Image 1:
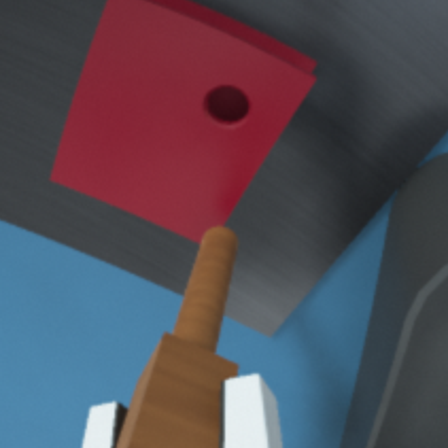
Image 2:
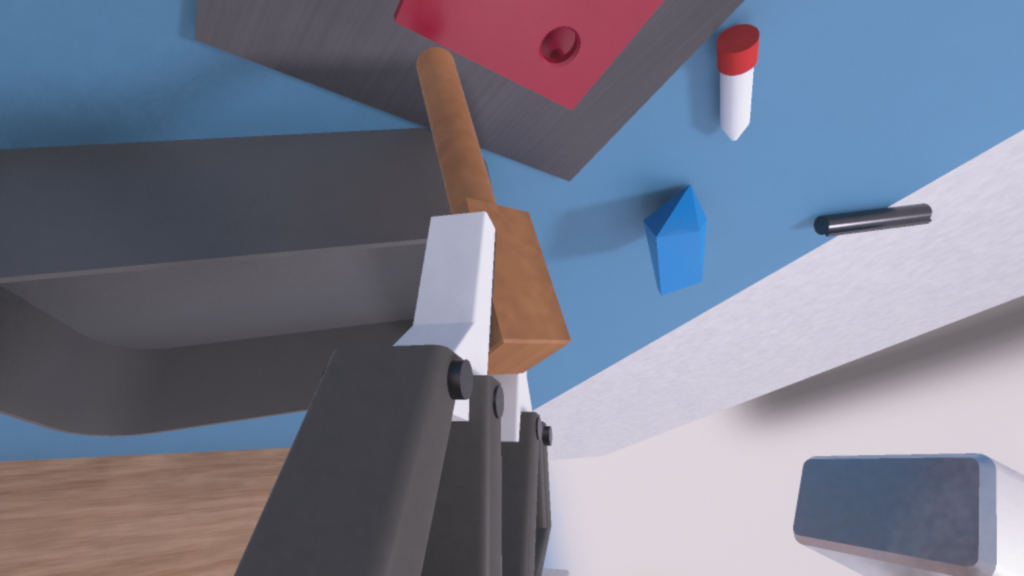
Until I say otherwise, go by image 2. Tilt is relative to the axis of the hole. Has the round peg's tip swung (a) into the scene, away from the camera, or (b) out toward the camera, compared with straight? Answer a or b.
b
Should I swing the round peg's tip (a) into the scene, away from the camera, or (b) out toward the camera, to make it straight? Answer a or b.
a
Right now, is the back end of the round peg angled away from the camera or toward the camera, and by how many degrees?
Away from the camera, 4 degrees
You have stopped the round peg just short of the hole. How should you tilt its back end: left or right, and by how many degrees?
Left, 3°
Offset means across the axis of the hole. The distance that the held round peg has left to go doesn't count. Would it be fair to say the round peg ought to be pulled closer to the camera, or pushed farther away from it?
pushed
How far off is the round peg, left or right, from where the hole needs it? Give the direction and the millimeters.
33.8 mm left
